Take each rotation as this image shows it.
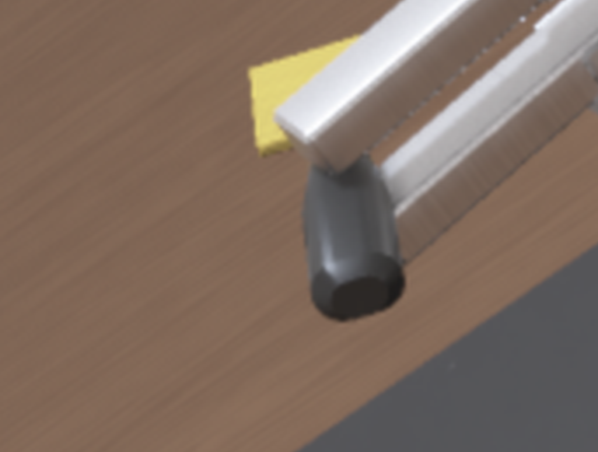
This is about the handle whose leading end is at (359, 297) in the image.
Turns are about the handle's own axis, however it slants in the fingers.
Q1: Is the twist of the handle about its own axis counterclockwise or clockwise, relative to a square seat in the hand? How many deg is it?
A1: 17° clockwise

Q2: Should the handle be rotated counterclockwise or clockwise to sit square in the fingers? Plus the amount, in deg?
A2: 17° counterclockwise
